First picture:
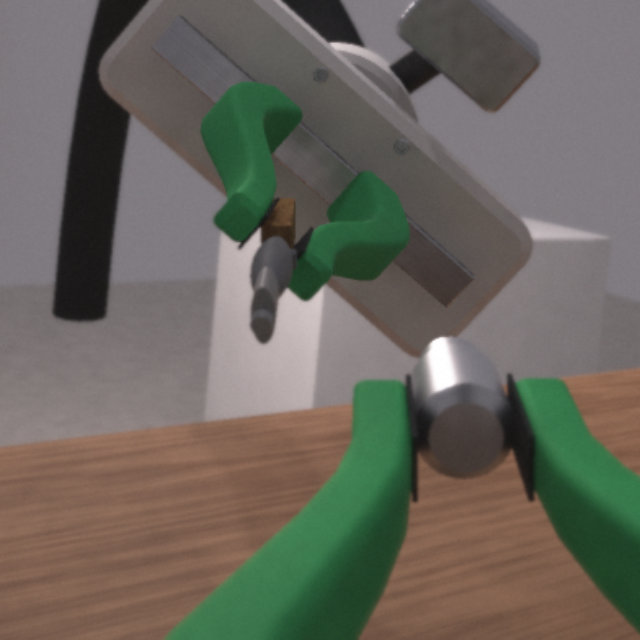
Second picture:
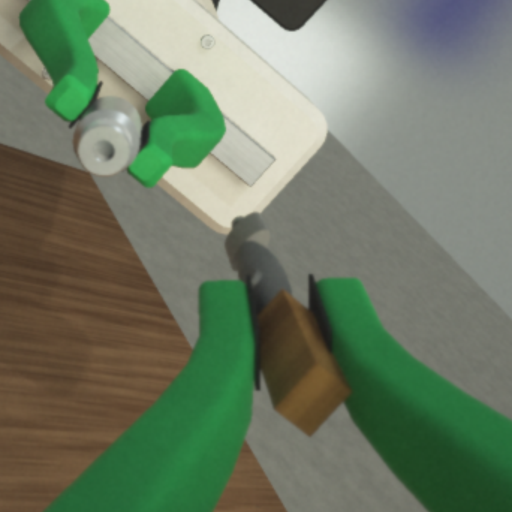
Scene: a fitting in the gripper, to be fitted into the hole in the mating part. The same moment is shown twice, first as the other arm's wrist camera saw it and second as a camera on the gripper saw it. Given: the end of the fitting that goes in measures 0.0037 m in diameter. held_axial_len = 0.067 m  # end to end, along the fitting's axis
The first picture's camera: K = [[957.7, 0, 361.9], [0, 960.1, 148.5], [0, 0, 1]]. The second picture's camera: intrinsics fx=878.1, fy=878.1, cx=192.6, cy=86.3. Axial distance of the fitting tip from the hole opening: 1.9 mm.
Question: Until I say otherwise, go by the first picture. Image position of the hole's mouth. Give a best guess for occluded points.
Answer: (450, 368)
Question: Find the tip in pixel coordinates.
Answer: (261, 326)
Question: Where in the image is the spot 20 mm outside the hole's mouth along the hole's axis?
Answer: (441, 325)
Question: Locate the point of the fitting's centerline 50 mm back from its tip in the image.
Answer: (277, 237)
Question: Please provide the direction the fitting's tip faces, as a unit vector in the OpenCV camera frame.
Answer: [0.03, 0.19, -0.98]
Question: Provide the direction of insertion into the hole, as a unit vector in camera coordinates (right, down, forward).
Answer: [0.00, 0.16, -0.99]
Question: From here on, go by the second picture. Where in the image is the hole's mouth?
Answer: (104, 151)
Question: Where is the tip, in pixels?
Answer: (239, 223)
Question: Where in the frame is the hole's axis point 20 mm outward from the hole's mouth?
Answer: (96, 179)
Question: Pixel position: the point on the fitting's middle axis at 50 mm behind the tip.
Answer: (287, 337)
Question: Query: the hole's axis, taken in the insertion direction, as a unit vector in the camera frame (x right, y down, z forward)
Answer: [-0.04, -0.18, 0.98]
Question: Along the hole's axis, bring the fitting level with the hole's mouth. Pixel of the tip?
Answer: (238, 220)
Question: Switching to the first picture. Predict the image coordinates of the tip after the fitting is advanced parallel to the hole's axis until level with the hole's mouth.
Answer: (259, 330)
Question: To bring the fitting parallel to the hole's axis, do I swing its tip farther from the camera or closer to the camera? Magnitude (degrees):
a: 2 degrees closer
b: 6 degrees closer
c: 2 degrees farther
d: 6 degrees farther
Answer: a
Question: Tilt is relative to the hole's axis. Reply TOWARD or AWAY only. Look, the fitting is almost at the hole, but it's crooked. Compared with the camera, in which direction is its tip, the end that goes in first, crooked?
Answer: AWAY
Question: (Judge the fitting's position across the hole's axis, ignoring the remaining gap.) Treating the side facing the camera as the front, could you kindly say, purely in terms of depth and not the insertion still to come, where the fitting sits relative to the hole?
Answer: In front of it
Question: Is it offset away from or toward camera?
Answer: Toward
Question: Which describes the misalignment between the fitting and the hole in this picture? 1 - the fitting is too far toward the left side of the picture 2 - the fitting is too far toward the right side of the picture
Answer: 1
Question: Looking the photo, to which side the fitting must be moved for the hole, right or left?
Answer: Right
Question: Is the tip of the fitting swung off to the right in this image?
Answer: Yes.
